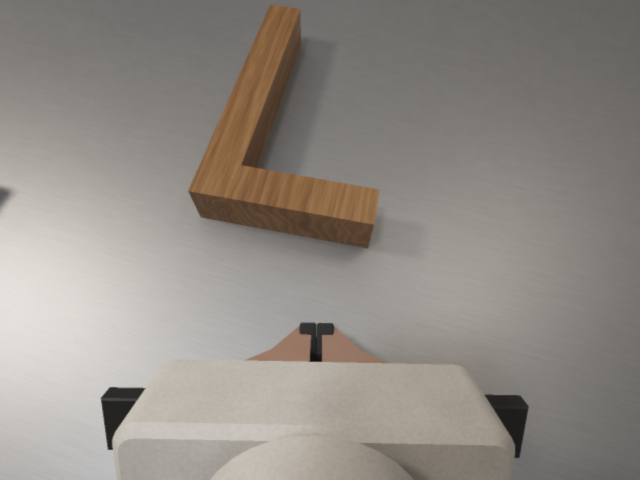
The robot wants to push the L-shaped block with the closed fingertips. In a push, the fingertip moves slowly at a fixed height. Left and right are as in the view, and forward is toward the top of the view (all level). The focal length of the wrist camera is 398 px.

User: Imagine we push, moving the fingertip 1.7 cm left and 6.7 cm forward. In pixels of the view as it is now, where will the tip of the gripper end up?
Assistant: (283, 202)

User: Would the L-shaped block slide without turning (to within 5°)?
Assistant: Yes

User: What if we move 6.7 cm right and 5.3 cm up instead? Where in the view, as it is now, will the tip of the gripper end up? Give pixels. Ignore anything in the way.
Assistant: (531, 288)
